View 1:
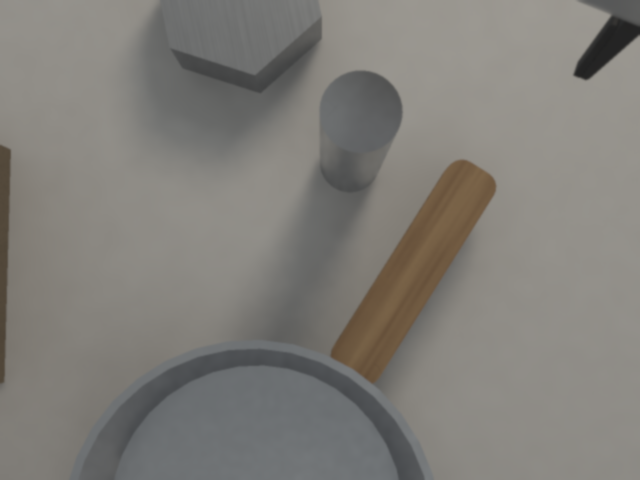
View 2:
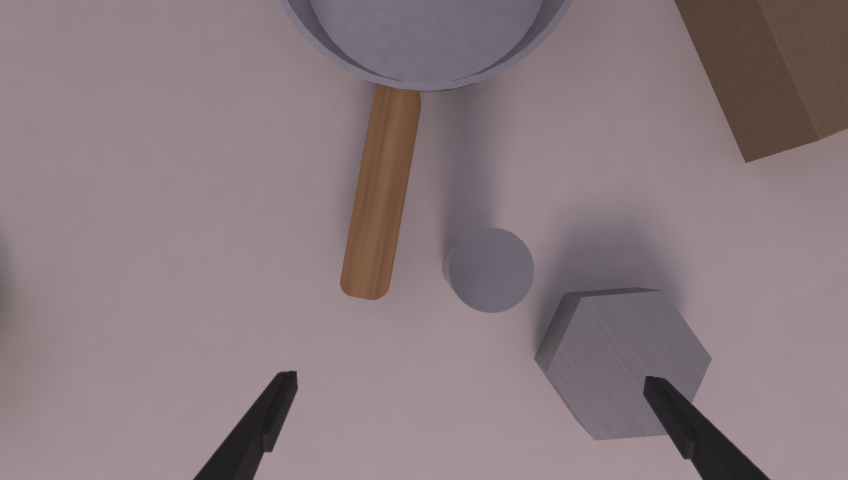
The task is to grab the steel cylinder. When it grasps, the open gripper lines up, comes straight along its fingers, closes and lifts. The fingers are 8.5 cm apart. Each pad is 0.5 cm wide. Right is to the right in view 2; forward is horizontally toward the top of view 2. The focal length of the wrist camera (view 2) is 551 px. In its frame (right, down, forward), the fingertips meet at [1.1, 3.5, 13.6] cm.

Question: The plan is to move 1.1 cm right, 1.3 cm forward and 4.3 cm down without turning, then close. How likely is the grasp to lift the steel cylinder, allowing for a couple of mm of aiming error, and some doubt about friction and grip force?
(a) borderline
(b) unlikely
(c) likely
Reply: b

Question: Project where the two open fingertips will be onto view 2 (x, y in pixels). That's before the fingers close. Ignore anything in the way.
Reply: [364, 309] and [625, 312]

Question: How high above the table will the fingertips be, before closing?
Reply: 10.1 cm

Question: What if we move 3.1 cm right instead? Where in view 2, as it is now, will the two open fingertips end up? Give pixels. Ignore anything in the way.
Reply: [425, 379] and [772, 385]

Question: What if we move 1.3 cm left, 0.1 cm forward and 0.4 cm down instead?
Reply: [251, 371] and [586, 376]
